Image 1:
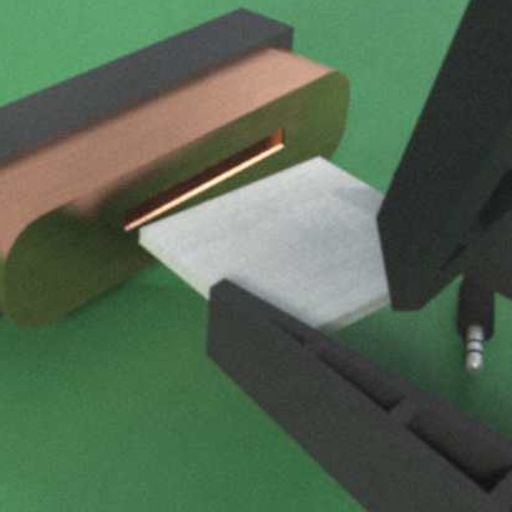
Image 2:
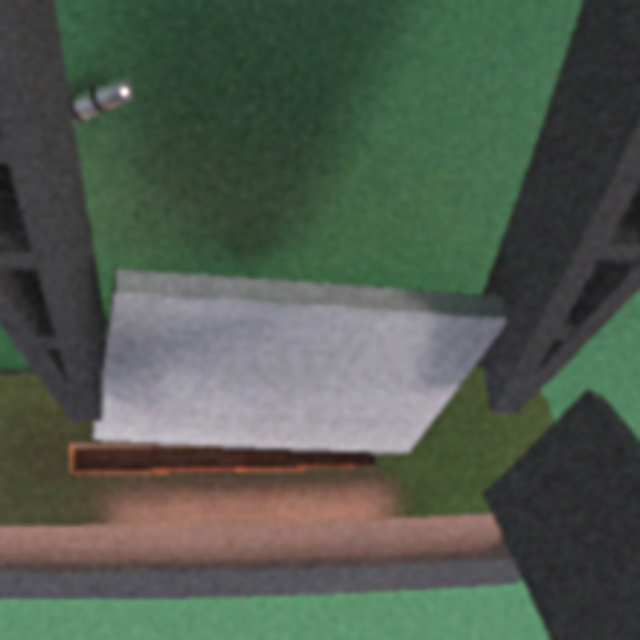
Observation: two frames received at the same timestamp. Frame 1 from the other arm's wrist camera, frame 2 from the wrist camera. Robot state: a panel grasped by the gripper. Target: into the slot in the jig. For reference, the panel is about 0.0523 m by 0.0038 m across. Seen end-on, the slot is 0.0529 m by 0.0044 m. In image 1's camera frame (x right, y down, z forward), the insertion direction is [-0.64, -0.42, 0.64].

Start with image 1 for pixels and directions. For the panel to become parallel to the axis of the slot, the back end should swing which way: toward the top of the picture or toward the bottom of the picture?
up

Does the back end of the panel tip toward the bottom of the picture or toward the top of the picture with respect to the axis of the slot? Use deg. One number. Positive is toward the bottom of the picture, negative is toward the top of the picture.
5

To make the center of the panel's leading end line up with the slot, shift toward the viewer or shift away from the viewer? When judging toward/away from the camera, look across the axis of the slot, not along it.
away

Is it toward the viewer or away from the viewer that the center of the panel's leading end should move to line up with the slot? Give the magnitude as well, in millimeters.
away, 4.3 mm

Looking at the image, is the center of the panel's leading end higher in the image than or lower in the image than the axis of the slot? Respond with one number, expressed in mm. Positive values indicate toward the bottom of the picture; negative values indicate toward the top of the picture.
1.8

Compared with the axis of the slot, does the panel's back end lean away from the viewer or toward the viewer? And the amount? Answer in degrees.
toward, 6°

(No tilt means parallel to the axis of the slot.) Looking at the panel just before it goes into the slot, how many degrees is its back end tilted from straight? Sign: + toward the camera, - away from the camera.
+6°

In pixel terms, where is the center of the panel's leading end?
[232, 197]

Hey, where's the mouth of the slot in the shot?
[209, 176]

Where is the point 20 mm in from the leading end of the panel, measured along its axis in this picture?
[294, 239]

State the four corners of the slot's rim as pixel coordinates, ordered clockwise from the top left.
[127, 211], [283, 129], [282, 145], [127, 227]

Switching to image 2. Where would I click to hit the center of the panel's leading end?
[254, 437]

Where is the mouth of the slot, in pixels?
[225, 456]

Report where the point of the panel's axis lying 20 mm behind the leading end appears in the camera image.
[279, 382]

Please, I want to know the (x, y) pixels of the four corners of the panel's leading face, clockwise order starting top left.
[95, 418], [405, 432], [407, 453], [94, 440]

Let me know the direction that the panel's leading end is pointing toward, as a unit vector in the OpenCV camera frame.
[-0.12, 0.50, 0.86]

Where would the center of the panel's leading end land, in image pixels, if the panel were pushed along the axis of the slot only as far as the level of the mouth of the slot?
[250, 463]

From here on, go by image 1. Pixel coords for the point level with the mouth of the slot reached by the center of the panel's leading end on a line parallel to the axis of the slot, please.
[196, 177]
